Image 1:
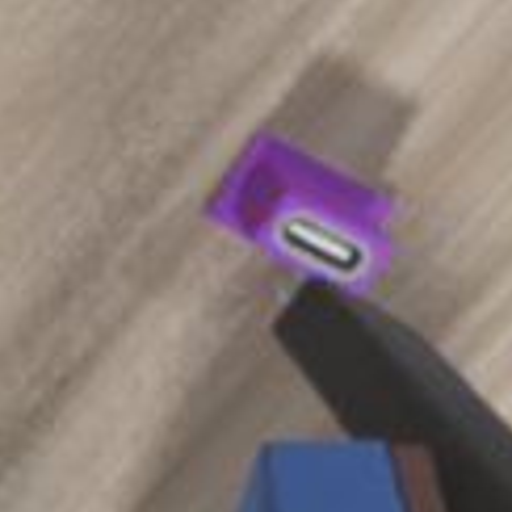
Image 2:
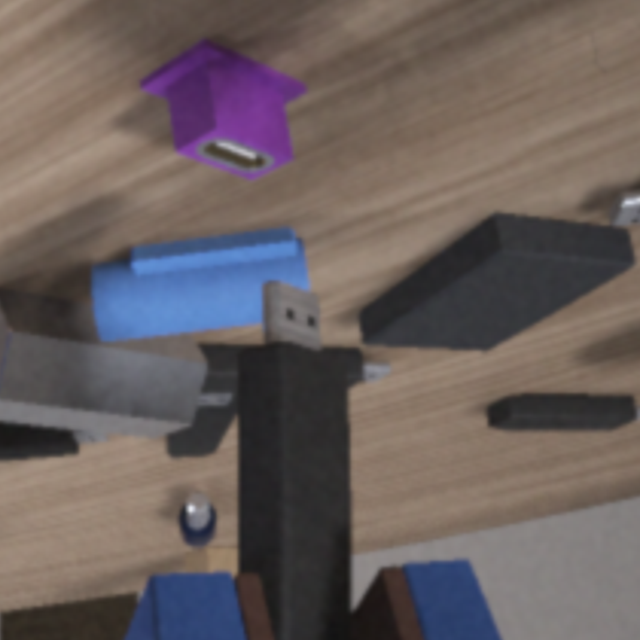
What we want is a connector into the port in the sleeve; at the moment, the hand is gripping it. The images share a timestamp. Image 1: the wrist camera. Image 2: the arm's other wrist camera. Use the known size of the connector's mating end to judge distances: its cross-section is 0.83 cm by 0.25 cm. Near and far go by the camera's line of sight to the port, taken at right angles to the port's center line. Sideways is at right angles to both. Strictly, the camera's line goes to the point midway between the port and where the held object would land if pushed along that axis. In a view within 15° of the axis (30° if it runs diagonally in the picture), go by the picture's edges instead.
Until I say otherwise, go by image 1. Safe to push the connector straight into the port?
No. Swing the connector's back end 3° left and 4° down in the image, pivoting on its leading end. Roll it 3° counterclockwise, as seen from its back end. Shift the connector 5 mm right and 2 mm down in the image. Then guide it straight in.

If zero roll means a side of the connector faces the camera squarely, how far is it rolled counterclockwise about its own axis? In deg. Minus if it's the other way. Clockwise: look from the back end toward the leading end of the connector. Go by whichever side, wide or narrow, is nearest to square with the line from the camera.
+17
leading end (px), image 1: [315, 297]
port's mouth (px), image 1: [322, 245]
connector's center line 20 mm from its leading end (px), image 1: [408, 406]
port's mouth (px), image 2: [235, 155]
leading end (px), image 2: [290, 289]
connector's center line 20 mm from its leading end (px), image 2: [295, 482]
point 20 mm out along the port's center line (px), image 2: [259, 335]
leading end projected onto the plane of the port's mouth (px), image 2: [272, 165]
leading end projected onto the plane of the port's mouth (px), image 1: [273, 226]
